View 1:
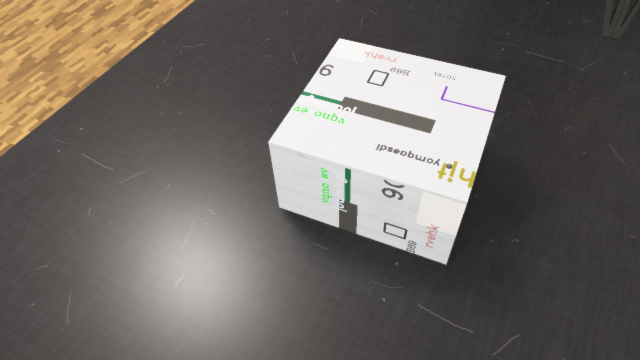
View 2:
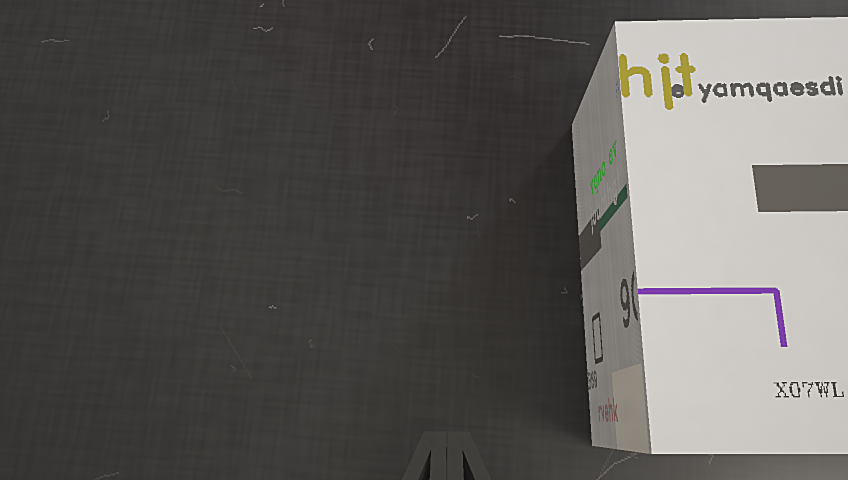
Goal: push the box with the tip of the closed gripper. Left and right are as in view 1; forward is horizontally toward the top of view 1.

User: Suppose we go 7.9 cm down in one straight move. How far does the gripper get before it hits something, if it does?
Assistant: All the way
